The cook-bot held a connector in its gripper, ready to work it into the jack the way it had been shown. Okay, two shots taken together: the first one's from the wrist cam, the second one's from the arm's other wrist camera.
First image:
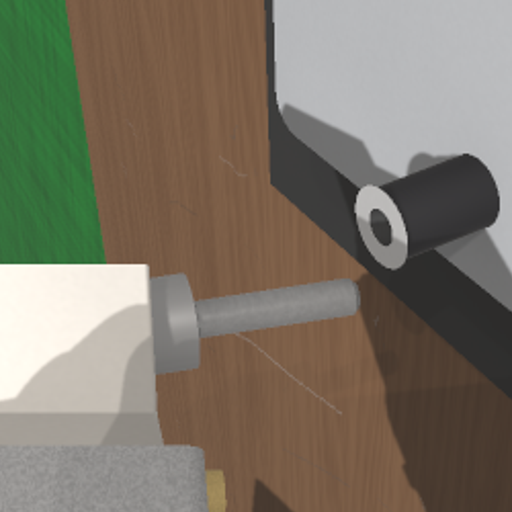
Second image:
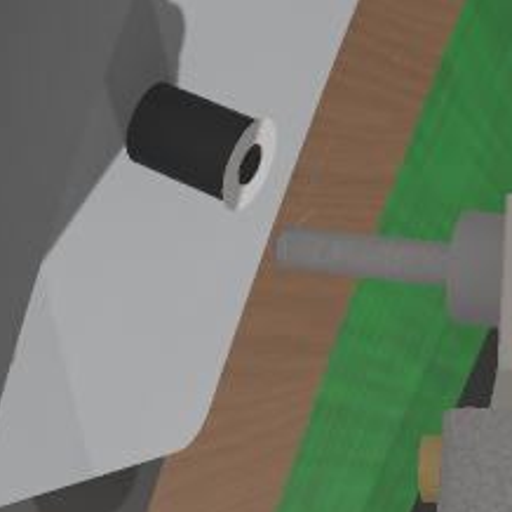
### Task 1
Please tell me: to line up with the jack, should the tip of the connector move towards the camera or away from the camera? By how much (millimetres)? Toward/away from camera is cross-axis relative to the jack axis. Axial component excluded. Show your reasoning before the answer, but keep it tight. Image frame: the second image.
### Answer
The second image: leading end at (278, 245), jack at (249, 164)
The first image: leading end at (356, 295), jack at (381, 227)
Let g be the gap along the axis, d the offset away from the second image's camera, and s the offset downward in the second image
s ≈ 6.1 mm
In the second image it looks 5.5 mm out along the axis: 0.91 g + 0.42 d - 0.01 s = 5.5
In the first image it looks 4.9 mm out along the axis: 0.88 g - 0.36 d - 0.3 s = 4.9
Solving: g = 6.9 mm, d = -1.8 mm
Final answer: 1.8 mm away
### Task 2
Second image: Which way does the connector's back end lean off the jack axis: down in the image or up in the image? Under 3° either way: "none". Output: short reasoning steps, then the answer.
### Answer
Leading end at (278, 245)
20 mm back along its center line: (481, 268)
If it were straight, that would be at (465, 327)
The difference has a component of 60.8 px up in the image
At about 11.0 px/mm, that's 60.8 / 11.0 = 5.5 mm
Its back end leans asin(5.5 / 20) = 16° that way, so its leading end points down in the image
Final answer: up
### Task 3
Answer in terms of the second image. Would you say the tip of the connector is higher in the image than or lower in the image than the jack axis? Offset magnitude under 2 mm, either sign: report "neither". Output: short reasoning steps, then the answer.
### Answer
Leading end at (278, 245), jack at (249, 164)
Gap along the axis ≈ 6.9 mm
Pushed straight in, it lands at (218, 219)
Its miss has a component of 62.8 px down in the image
Scale that way ≈ 10.35 px/mm
Offset = 62.8 / 10.35 = 6.1 mm
Final answer: lower
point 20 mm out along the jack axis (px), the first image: (220, 290)
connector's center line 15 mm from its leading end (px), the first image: (217, 316)
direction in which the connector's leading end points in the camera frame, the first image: [0.99, -0.15, 0.01]
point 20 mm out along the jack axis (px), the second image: (429, 240)
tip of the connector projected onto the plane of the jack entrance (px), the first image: (411, 273)
